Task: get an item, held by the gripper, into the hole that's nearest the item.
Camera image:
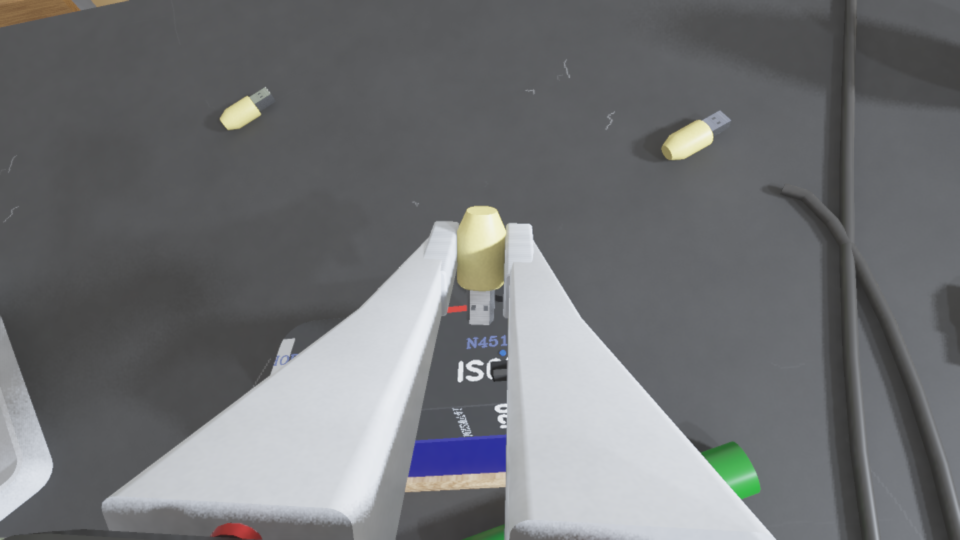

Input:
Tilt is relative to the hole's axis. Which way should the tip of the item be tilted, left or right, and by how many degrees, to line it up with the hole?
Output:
Right, 14 degrees
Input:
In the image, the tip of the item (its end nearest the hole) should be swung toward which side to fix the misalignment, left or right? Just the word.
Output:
right
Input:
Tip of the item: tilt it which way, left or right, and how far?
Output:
14° to the right
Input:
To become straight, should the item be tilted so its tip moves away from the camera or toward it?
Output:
It should be tilted so its tip moves away from the camera.
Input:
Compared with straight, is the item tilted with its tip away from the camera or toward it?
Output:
It's tilted with its tip toward the camera.
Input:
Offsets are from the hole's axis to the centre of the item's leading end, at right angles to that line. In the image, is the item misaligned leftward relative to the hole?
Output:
Yes
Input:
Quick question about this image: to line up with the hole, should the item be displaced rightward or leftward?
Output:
It should be displaced rightward.
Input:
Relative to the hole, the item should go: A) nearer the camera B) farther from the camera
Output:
A
